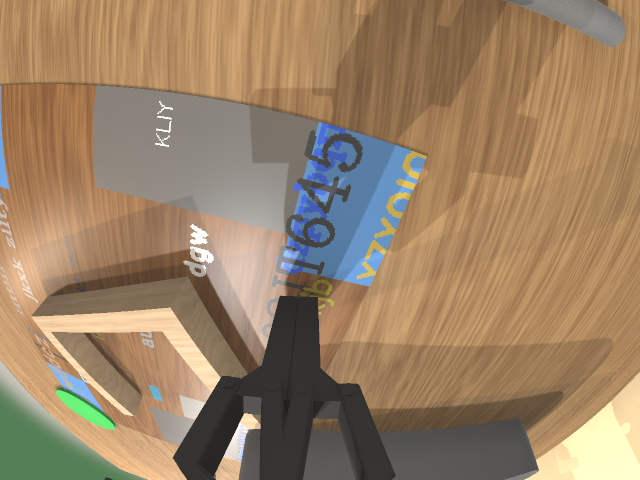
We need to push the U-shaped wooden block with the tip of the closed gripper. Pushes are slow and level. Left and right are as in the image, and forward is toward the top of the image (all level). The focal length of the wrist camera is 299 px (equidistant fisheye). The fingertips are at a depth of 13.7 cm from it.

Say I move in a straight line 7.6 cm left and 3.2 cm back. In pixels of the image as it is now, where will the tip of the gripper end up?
(173, 338)

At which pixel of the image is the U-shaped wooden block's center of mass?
(129, 352)

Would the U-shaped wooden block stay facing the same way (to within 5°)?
Yes.

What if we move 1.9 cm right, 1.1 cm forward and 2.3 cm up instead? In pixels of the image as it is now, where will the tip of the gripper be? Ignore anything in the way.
(343, 329)

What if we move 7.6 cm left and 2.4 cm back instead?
(170, 330)

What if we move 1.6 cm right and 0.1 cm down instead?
(333, 306)
